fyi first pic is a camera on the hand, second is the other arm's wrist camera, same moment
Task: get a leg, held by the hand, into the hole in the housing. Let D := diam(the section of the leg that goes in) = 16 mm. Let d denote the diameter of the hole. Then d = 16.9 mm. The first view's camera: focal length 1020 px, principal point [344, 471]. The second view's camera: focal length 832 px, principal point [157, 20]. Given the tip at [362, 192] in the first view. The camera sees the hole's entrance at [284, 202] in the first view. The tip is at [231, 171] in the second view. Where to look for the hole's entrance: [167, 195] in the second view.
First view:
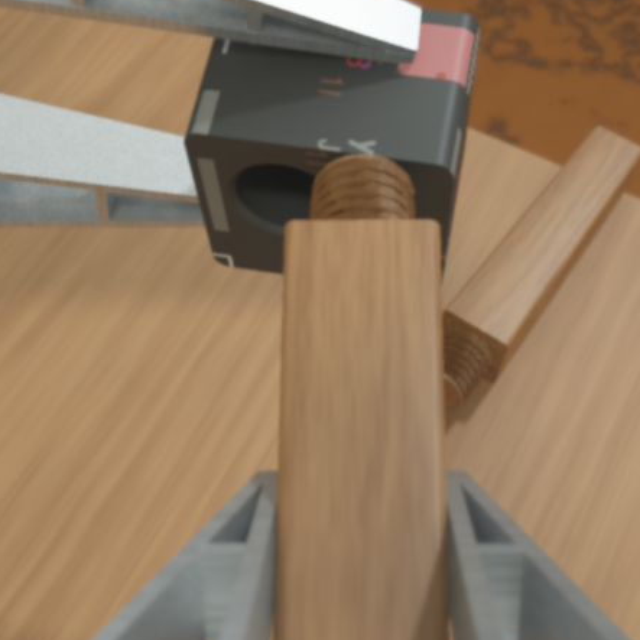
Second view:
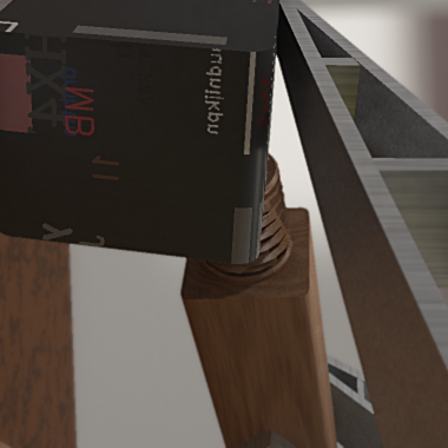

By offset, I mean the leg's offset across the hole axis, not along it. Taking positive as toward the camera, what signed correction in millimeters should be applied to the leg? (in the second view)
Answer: +12.5 mm

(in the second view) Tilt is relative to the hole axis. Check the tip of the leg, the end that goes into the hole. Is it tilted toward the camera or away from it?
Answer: Toward the camera

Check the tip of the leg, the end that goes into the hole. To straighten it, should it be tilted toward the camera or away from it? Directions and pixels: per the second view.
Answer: Away from it

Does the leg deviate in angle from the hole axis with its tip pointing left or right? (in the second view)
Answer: Left

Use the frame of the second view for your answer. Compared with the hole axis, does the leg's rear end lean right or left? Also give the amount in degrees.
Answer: 12 deg right
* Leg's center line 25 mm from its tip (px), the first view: [362, 315]
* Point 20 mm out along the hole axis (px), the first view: [259, 307]
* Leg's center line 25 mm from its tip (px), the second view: [253, 283]
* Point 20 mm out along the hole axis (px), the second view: [164, 306]
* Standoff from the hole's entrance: 2.5 mm
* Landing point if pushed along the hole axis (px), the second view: [232, 158]
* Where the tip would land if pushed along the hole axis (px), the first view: [365, 179]
